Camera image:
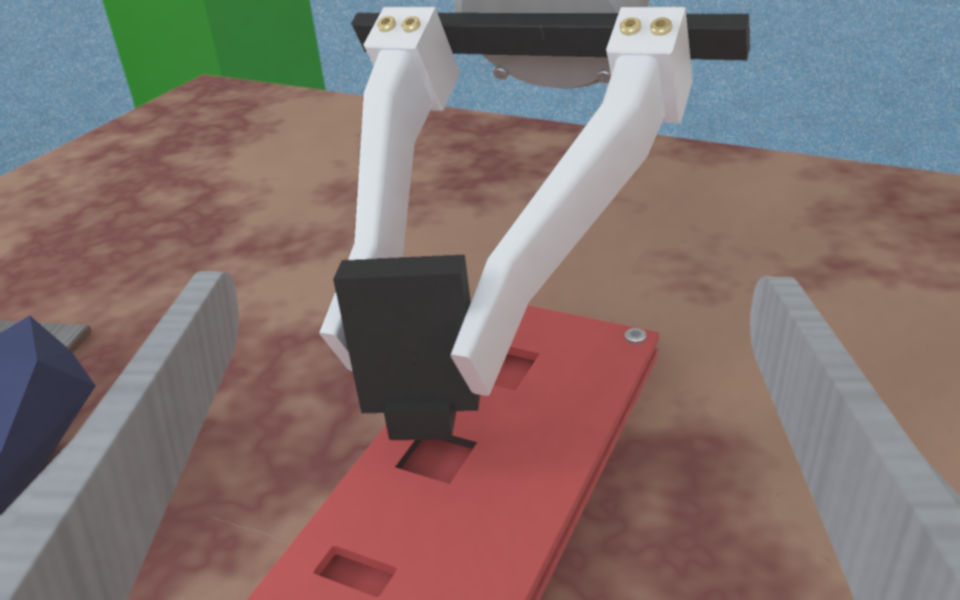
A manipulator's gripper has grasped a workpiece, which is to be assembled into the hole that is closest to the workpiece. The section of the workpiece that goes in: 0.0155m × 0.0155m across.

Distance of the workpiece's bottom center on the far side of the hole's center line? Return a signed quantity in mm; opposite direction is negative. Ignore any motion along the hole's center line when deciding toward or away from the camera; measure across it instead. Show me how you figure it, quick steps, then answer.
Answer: Bottom at (425, 420), hole at (436, 454)
Gap along the axis ≈ 11.5 mm
Pushed straight in, it lands at (430, 454)
Its miss has a component of 1.5 px to the far side
Scale that way ≈ 2.75 px/mm
Offset = 1.5 / 2.75 = 0.5 mm
Final answer: 0.5
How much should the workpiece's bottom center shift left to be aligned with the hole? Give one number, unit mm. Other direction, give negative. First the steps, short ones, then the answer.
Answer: Bottom at (425, 420), hole at (436, 454)
Gap along the axis ≈ 11.5 mm
Pushed straight in, it lands at (430, 454)
Its miss has a component of 6.3 px left
Scale that way ≈ 3.93 px/mm
Offset = 6.3 / 3.93 = 1.6 mm
Final answer: -1.6
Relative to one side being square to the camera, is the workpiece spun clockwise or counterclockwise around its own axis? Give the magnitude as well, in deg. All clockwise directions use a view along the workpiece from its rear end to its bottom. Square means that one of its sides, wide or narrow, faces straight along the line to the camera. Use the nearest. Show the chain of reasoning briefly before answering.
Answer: Across its bottom, its midline runs from (396, 421) to (454, 419)
Square to the camera, that would run from (395, 425) to (454, 415)
So it's rolled about 14° clockwise
Final answer: 14° clockwise
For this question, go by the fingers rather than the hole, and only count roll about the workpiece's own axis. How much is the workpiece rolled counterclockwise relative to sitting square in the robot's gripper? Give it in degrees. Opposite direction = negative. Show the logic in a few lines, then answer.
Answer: Across its bottom, its midline runs from (396, 421) to (454, 419)
Square in the fingers, that would run from (399, 415) to (451, 425)
So it's rolled about 18° counterclockwise
Final answer: 18
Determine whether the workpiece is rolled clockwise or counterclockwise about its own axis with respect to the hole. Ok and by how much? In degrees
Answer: 21° counterclockwise
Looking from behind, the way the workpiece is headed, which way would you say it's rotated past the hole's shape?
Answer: Counterclockwise.
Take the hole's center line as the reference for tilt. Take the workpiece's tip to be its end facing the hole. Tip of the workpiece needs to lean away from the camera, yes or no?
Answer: Yes
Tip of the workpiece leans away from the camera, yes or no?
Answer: No
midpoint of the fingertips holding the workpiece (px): (404, 364)
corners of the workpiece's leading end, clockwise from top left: (401, 402), (457, 401), (451, 439), (391, 440)
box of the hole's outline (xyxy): [394, 427, 477, 484]
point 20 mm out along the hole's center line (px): (428, 394)
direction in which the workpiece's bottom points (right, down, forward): [0.10, 0.86, 0.50]
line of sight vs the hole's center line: 46°
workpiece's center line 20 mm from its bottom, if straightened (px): (416, 356)
